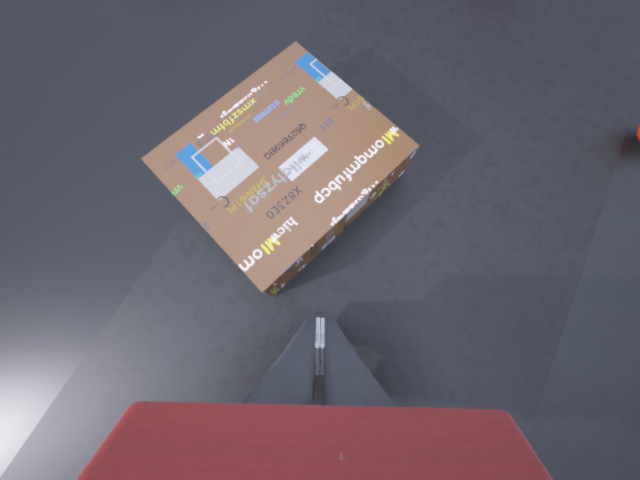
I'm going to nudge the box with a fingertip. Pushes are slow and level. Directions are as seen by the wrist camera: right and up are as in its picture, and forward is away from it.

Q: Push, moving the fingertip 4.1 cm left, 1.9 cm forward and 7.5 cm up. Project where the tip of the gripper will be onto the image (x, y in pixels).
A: [254, 202]

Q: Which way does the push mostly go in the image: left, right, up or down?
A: up

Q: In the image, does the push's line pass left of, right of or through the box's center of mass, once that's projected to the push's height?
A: Left of it

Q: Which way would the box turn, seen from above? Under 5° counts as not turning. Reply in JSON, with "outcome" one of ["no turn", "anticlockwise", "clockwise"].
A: {"outcome": "clockwise"}
